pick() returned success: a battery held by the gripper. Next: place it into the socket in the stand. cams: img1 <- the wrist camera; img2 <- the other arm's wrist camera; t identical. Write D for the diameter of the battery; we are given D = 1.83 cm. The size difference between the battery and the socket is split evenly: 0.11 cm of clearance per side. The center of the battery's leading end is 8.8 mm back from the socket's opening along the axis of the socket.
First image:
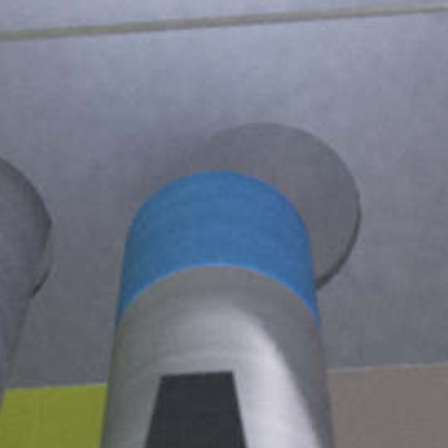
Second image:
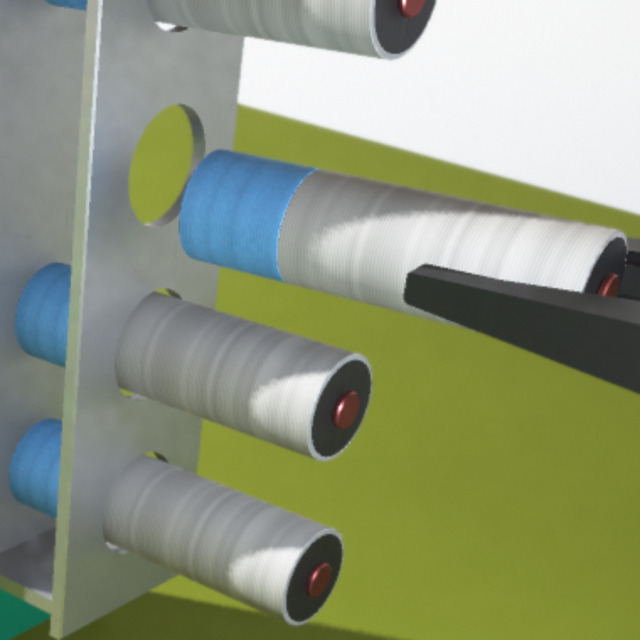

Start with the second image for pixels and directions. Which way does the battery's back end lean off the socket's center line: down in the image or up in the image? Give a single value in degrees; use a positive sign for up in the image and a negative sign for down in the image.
+1.0
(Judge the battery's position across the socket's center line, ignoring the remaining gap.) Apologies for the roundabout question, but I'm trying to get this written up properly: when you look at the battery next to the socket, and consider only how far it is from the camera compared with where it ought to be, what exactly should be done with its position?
Move it closer to the camera
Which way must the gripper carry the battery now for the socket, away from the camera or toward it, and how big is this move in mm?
Toward the camera, 1.5 mm.
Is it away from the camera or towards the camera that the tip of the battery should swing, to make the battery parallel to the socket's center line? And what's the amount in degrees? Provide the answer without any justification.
5.3 degrees away
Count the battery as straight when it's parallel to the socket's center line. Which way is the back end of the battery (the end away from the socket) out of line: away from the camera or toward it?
Away from the camera
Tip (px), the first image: [217, 255]
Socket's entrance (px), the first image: [262, 218]
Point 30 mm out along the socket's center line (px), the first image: [274, 351]
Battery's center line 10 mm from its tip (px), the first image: [217, 307]
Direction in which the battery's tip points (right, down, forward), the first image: [0.00, -0.56, 0.83]
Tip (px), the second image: [207, 204]
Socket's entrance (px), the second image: [167, 166]
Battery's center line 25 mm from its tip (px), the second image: [344, 236]
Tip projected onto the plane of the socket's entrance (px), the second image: [165, 193]
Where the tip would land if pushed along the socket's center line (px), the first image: [217, 221]
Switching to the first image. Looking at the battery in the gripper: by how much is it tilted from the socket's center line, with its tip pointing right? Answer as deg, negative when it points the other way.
+0.7
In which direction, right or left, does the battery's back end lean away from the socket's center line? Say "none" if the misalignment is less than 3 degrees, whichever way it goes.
none
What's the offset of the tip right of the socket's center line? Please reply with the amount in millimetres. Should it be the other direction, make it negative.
-4.6
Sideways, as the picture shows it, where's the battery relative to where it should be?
Too far left
